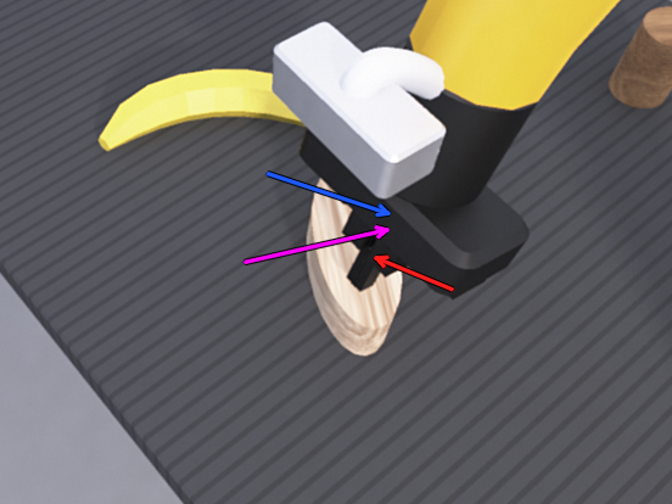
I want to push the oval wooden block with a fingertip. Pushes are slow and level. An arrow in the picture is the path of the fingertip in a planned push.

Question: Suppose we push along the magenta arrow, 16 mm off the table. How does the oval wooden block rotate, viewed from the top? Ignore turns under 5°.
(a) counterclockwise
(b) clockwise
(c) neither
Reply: b
